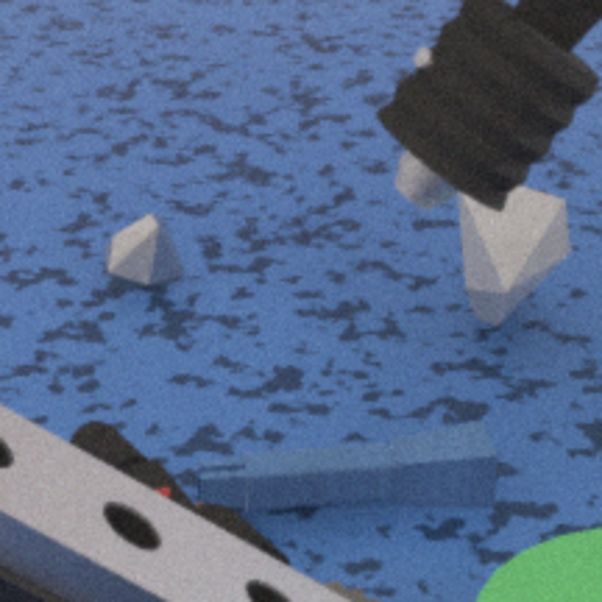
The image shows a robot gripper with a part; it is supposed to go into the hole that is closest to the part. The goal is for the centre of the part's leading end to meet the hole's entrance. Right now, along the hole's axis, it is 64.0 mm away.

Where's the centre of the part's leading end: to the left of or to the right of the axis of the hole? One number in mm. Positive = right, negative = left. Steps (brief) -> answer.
Tip at [411, 196], hole at [132, 526]
Gap along the axis ≈ 64.0 mm
Pushed straight in, it lands at [149, 533]
Its miss has a component of 18.5 px right
Scale that way ≈ 6.83 px/mm
Offset = 18.5 / 6.83 = 2.7 mm
=> 2.7
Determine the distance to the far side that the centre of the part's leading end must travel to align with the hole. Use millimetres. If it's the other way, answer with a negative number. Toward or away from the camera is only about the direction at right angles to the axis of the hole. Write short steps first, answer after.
Tip at [411, 196], hole at [132, 526]
Gap along the axis ≈ 64.0 mm
Pushed straight in, it lands at [149, 533]
Its miss has a component of 4.9 px to the far side
Scale that way ≈ 3.01 px/mm
Offset = 4.9 / 3.01 = 1.6 mm
=> -1.6
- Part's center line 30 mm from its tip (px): [550, 19]
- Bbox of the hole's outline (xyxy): [105, 503, 158, 548]
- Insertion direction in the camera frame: [-0.57, 0.75, 0.32]
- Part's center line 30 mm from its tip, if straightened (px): [549, 19]
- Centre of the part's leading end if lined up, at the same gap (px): [394, 186]
